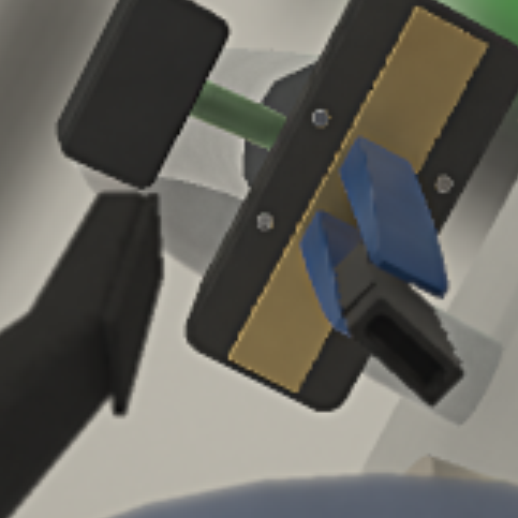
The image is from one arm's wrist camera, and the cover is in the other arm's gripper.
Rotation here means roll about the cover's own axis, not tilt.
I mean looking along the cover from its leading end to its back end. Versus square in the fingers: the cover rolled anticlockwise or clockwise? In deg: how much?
clockwise, 15°

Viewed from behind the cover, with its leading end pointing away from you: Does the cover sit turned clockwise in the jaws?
no

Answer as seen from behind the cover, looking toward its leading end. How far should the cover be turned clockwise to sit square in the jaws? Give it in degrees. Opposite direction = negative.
15
